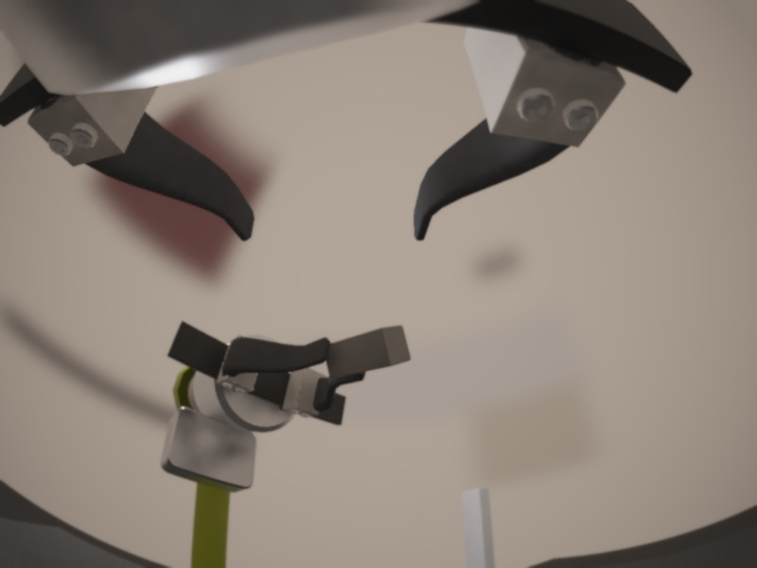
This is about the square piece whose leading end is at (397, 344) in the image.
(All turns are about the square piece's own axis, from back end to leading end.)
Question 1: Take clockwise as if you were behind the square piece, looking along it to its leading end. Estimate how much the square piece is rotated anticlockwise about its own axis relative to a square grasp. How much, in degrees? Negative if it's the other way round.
-31
